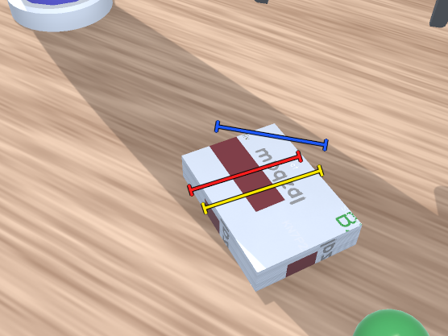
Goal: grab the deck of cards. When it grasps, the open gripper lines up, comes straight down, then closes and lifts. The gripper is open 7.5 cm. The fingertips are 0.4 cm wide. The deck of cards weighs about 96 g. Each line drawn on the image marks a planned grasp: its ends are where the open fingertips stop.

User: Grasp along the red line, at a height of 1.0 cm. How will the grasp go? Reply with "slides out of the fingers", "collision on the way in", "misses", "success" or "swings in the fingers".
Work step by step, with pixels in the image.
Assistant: Open fingertips: [190, 190] and [299, 156]
Way in: clear.
The fingers overlap it by 0.9 cm from their tips.
Width at the pads: 6.7 cm
Once gripped, the pads press on it about 5° from head-on.
Weight: about 96 g
Center of mass: [266, 198], 2.3 cm horizontally from the middle of where it's gripped
The pads can hold that.
Answer: success
